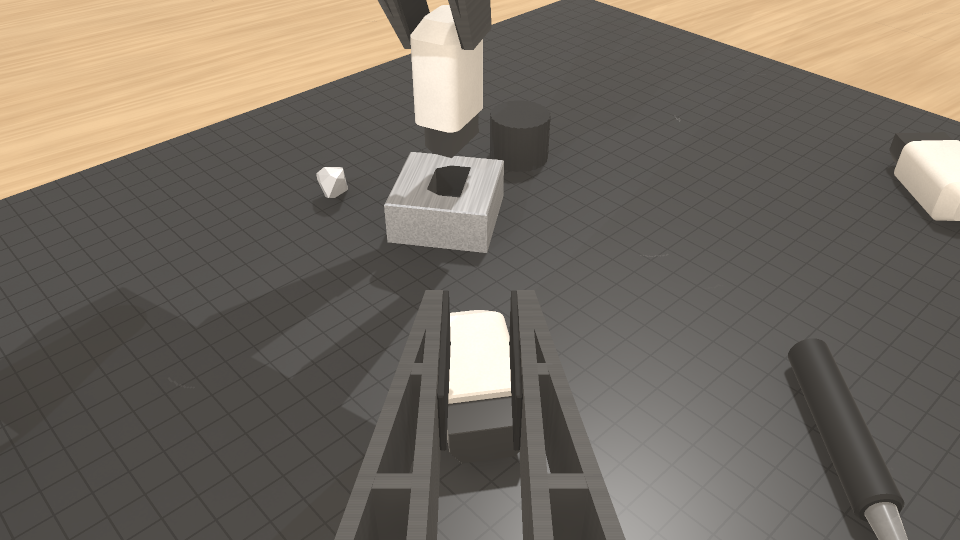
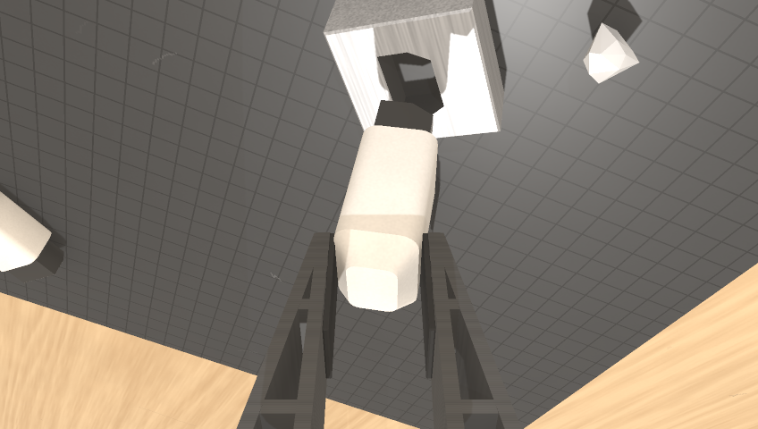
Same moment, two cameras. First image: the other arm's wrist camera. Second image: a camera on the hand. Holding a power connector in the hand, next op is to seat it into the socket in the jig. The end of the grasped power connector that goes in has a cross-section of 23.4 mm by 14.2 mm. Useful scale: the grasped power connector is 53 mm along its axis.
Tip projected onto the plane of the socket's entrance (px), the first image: [451, 175]
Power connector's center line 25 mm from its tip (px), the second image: [392, 200]
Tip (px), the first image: [450, 141]
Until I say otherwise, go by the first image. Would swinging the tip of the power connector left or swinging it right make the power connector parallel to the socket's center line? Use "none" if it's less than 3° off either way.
none
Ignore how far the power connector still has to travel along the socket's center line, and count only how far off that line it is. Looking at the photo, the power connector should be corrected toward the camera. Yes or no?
Yes
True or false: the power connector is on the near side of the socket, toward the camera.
False
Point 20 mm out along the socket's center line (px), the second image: [402, 133]
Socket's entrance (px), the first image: [448, 180]
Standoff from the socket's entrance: 1.62 cm
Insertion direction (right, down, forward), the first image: [0.00, 0.78, 0.62]
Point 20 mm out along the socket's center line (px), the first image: [447, 137]
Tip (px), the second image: [406, 134]
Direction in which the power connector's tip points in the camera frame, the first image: [0.00, 0.78, 0.62]
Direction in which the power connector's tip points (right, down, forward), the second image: [0.18, -0.75, 0.64]
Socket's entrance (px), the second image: [412, 87]
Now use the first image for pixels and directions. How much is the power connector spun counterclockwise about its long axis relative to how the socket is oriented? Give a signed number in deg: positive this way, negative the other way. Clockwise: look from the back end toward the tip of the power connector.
-16
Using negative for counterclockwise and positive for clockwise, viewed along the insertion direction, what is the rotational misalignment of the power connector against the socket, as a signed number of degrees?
+16°
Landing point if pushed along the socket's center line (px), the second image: [415, 97]
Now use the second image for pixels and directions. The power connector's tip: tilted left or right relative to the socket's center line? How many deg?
0°
